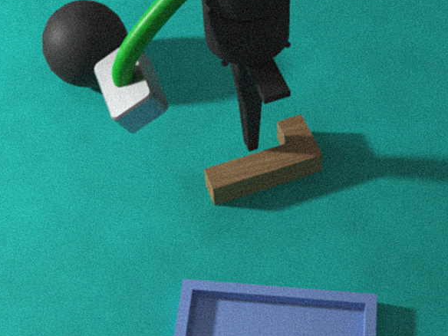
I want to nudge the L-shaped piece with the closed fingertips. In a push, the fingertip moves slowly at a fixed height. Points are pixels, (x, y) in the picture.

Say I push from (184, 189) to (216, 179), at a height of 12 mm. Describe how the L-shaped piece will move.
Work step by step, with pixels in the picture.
In the picture, it goes mostly right.
The center of mass is at (269, 163).
The push's line passes through the center of mass.
Pushing right, through the center of mass, slides it with almost no turn.
Answer: It slides along with almost no turn.
